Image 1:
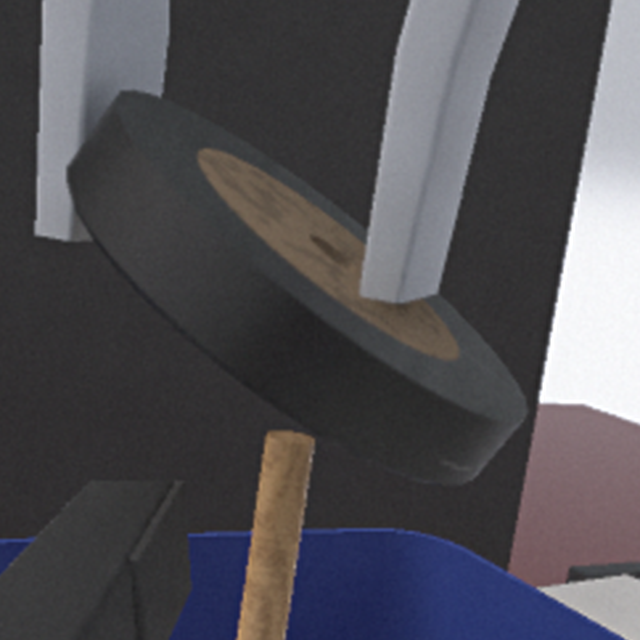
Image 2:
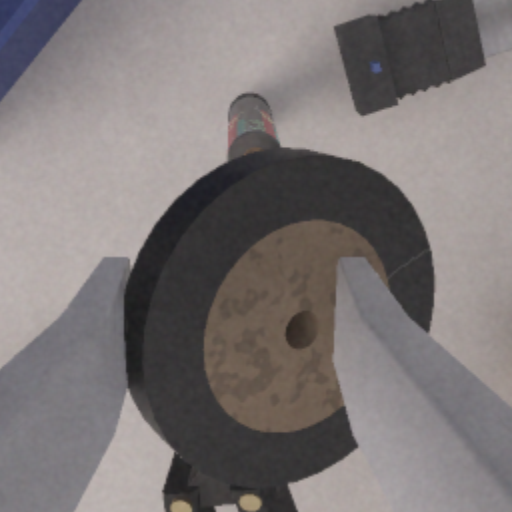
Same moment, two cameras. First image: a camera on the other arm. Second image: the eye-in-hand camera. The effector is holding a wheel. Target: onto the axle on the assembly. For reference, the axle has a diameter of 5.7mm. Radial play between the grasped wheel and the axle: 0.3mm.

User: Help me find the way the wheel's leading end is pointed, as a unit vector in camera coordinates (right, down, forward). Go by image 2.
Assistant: [-0.50, -0.30, 0.82]

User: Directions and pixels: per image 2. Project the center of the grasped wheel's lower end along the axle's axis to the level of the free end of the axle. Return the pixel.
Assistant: [267, 282]

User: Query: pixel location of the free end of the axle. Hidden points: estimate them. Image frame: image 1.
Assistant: [290, 437]

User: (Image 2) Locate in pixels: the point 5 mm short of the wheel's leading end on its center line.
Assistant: [287, 321]

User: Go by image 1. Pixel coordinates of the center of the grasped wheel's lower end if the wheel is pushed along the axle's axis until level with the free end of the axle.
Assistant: [262, 456]

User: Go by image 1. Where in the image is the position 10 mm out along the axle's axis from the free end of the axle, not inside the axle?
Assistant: [303, 353]

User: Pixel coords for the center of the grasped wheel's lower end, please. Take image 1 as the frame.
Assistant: [281, 320]

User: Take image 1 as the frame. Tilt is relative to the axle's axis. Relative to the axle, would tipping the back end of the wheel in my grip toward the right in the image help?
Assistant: No

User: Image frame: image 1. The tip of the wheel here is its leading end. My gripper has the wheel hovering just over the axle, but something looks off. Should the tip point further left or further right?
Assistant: Further right.

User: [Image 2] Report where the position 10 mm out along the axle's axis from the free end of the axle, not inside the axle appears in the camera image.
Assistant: [264, 232]

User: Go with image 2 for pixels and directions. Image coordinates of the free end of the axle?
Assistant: [262, 217]

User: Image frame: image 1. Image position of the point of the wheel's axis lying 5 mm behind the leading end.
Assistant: [309, 284]

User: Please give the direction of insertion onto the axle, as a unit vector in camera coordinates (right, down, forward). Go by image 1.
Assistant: [-0.16, 0.97, 0.18]

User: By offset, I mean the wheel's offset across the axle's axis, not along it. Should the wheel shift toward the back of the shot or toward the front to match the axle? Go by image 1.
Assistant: Toward the back

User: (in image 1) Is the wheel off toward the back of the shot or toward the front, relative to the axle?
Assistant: Toward the front

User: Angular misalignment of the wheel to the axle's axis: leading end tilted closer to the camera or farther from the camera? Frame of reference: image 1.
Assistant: Farther

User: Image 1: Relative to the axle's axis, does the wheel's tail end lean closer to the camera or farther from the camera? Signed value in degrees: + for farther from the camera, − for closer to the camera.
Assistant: -9

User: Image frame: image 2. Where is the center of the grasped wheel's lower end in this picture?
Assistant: [270, 312]

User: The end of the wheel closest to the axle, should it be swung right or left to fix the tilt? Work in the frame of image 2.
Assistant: It should be swung right.
